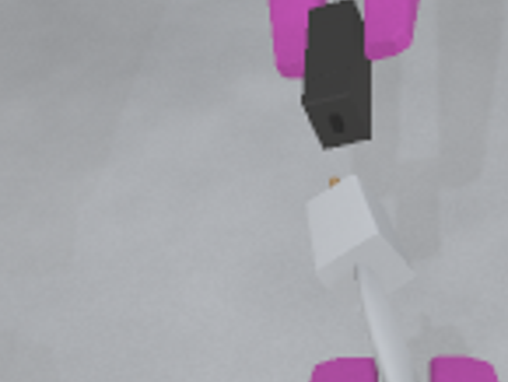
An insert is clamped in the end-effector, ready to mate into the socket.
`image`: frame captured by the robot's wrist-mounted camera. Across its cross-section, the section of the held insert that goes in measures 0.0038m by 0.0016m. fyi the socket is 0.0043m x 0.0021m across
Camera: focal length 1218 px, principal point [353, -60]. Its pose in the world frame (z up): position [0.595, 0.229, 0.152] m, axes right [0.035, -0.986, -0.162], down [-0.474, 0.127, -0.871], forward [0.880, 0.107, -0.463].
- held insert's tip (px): [337, 184]
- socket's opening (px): [336, 123]
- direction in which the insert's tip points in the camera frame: [-0.22, -0.48, 0.85]
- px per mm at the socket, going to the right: 6.6
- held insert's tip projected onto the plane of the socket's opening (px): [340, 118]
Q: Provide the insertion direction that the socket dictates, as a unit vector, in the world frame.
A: [0.99, 0.00, 0.11]
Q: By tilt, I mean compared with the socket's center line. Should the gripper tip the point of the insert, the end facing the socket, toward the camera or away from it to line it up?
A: Toward the camera
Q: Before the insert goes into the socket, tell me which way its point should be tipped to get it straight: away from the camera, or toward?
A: Toward
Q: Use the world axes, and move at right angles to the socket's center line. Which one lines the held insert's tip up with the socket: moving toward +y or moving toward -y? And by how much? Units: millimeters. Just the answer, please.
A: +y, 0.7 mm
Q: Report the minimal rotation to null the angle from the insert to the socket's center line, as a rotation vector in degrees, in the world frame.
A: [2, -2, -14]
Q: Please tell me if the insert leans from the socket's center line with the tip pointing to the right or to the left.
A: left
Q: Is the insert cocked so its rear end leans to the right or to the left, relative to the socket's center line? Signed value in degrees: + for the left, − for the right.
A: -13
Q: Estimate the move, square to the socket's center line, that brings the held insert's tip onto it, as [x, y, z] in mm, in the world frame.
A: [0.1, 0.7, -0.9]
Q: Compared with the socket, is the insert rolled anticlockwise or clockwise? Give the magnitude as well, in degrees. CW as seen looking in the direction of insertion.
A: Can't tell exactly from this view: somewhere between 9 deg clockwise and 35 deg anticlockwise. I'd look again from closer, or from another side.
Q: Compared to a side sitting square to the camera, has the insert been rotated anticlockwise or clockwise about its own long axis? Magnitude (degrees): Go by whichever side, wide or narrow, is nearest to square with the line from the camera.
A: Unclear from this view: somewhere between 5 deg clockwise and 40 deg anticlockwise. A closer look or another angle would help.
